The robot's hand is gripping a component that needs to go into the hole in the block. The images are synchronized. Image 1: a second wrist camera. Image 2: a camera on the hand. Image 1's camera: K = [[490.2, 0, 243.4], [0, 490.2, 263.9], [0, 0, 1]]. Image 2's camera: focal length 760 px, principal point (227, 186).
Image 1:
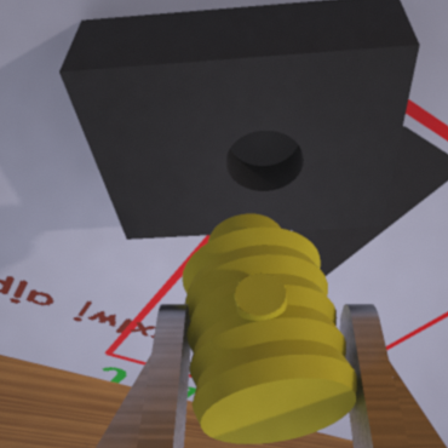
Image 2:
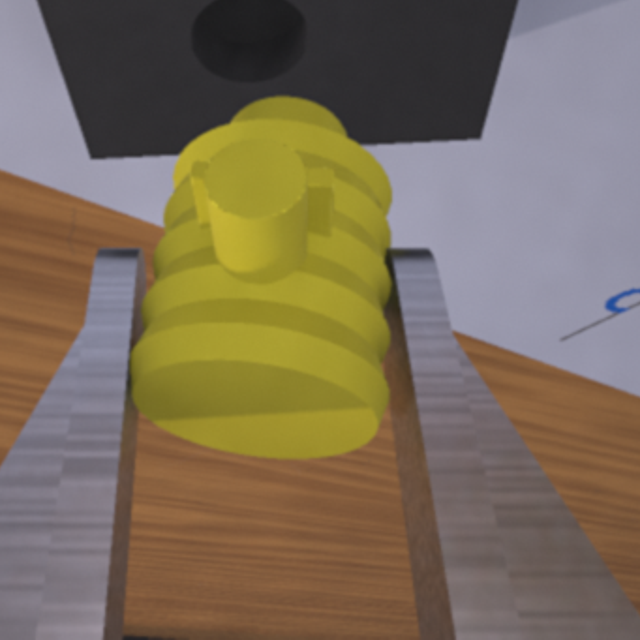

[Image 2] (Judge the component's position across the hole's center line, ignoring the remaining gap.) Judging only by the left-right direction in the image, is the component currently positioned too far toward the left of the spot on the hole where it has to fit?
No

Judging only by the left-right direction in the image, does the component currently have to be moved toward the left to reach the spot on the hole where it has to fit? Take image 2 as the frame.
Yes

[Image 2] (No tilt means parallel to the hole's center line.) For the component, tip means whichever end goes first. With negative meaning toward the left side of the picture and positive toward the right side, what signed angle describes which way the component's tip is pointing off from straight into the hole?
+8°

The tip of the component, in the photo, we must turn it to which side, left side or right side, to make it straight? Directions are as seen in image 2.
left

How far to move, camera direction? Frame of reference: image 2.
1.7 mm away from the camera.
